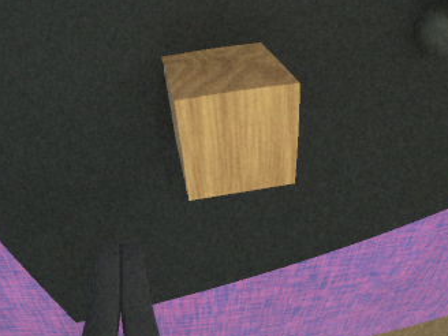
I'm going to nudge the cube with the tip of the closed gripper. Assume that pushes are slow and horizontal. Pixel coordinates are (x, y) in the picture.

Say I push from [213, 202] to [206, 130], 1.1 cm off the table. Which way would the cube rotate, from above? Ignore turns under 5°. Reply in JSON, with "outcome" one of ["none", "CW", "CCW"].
{"outcome": "CW"}
